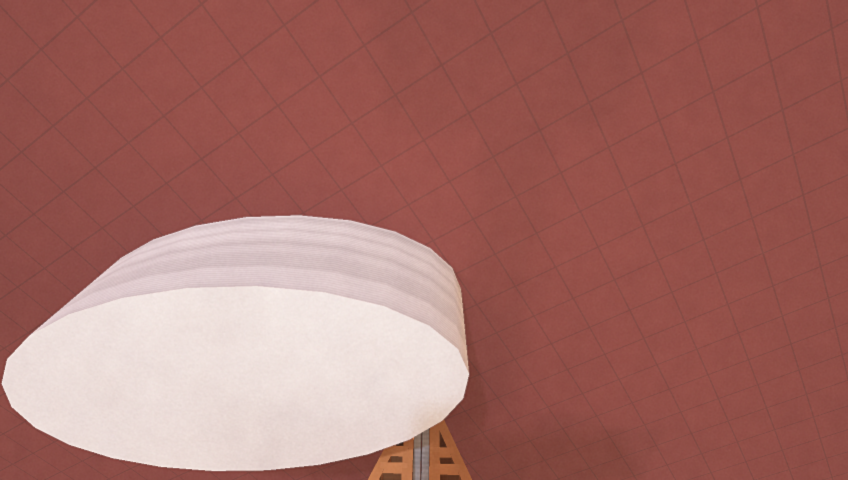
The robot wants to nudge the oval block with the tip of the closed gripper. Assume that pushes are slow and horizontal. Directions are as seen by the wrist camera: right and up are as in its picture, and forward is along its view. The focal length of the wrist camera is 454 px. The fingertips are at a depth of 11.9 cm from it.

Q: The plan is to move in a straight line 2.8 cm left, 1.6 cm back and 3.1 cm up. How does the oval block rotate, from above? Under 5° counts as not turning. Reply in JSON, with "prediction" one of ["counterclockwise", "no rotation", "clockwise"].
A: {"prediction": "counterclockwise"}
